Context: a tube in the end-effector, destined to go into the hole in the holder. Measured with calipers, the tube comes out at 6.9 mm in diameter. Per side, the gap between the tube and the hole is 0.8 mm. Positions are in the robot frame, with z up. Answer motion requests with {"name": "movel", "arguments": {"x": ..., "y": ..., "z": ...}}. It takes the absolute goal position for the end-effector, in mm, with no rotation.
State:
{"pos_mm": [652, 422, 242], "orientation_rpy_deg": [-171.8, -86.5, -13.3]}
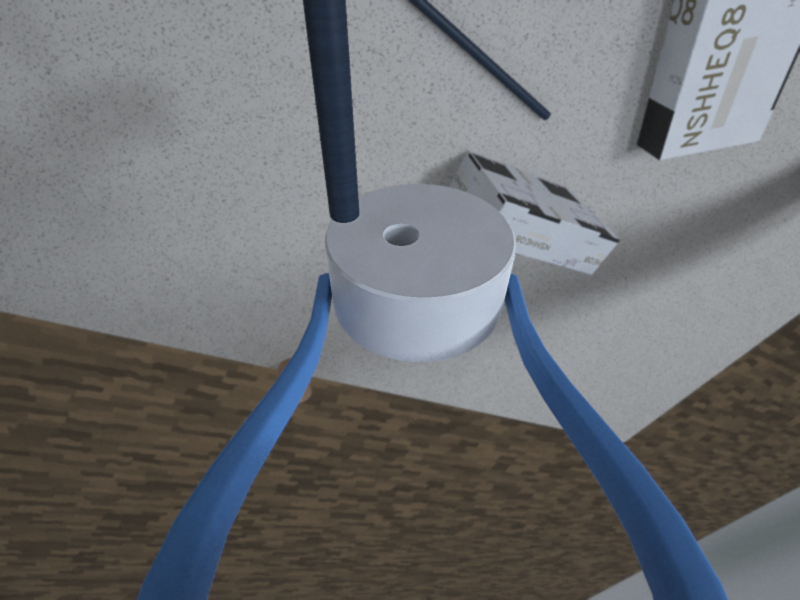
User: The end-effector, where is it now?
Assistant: [652, 422, 242]
